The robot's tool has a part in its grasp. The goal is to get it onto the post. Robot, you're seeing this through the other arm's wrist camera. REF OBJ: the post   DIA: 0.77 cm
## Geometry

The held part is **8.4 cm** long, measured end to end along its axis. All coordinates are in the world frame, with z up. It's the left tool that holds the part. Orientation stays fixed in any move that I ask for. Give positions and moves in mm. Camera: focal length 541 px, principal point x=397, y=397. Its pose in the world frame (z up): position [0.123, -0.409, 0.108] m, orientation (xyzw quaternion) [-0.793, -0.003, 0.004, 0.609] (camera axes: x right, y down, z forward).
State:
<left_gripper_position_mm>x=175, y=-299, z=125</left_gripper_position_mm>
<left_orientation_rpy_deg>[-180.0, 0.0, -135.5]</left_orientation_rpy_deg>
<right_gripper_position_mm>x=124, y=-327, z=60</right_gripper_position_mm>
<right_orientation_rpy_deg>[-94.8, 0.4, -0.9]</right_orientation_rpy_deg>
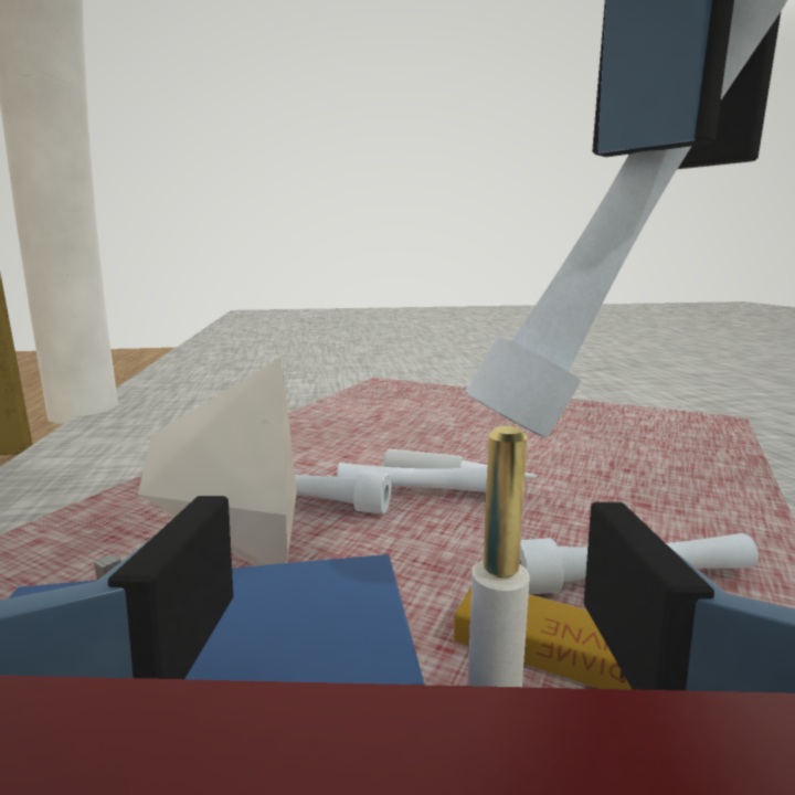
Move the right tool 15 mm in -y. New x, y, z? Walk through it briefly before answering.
Now at x=124, y=-327, z=60
Move by x=0, y=-15, z=0
x: 124 + 0 = 124
y: -327 - 15 = -342
z: 60 + 0 = 60
So: x=124, y=-342, z=60
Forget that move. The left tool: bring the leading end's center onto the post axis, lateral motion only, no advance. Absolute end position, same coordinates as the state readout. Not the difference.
x=177, y=-295, z=125
